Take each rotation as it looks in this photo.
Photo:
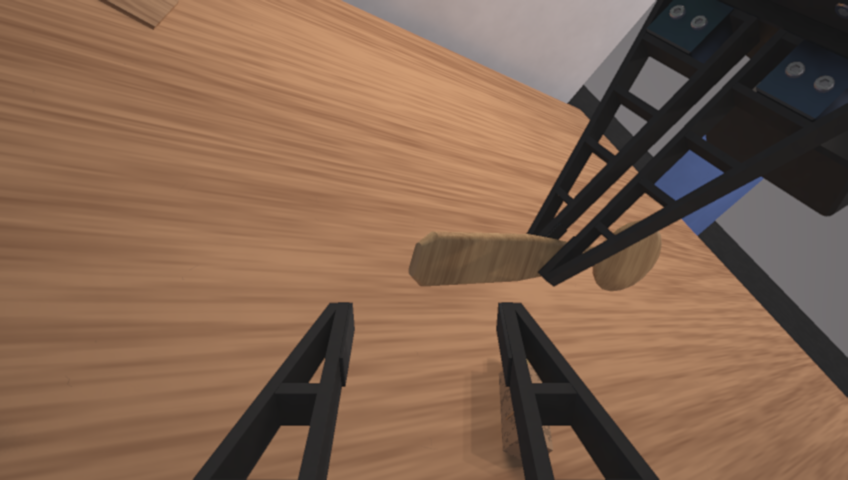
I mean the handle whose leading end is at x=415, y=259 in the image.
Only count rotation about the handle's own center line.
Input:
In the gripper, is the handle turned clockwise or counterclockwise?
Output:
counterclockwise

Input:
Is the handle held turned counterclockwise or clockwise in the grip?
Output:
counterclockwise
